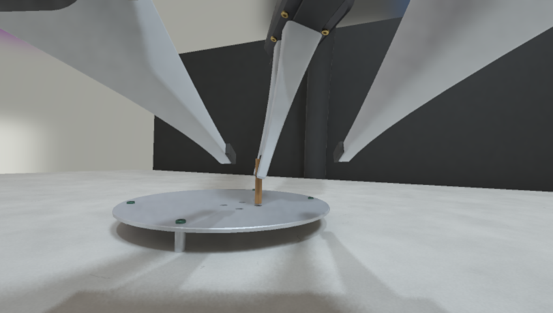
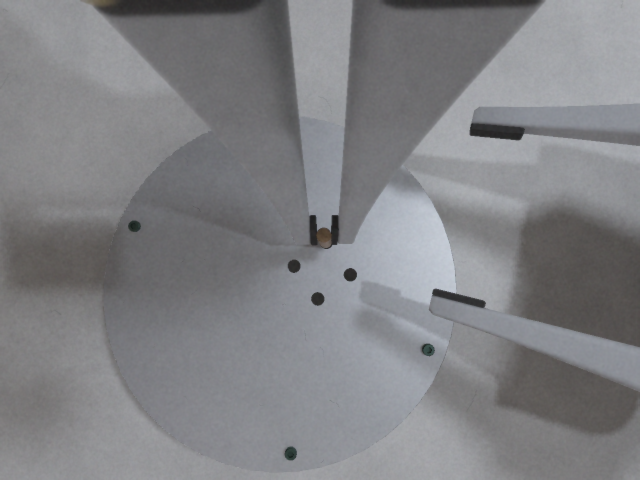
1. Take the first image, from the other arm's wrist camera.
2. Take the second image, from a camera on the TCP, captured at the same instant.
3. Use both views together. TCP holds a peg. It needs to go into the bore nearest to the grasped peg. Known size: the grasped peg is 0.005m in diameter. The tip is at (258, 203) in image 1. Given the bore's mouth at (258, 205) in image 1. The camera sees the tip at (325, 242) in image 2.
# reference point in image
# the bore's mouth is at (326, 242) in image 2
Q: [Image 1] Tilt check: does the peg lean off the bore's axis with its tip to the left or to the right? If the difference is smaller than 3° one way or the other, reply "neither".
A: neither

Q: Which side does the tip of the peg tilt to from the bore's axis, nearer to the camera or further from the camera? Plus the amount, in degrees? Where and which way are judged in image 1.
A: 1° nearer

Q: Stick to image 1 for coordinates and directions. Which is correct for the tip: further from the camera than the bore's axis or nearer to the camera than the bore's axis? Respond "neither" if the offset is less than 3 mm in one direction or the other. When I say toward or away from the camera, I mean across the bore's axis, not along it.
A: neither

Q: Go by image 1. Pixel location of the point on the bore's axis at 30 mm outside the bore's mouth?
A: (259, 162)

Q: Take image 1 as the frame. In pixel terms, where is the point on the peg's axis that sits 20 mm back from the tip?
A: (258, 174)

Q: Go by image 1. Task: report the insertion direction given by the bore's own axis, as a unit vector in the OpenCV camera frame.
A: [-0.03, 1.00, 0.00]

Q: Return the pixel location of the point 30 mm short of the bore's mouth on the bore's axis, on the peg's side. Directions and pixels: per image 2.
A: (325, 235)

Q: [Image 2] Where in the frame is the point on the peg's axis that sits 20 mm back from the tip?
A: (324, 237)

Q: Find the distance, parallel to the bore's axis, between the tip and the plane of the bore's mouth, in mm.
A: 1.5 mm

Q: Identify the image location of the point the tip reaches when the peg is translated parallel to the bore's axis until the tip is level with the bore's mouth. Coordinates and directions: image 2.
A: (325, 242)

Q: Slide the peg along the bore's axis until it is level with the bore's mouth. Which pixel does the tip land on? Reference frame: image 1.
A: (258, 205)
